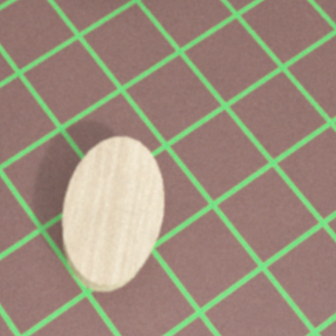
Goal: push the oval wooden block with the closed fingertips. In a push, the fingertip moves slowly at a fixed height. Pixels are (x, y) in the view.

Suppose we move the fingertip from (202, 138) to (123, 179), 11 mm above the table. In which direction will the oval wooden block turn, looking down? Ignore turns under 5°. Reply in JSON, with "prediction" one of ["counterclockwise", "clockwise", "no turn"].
{"prediction": "counterclockwise"}
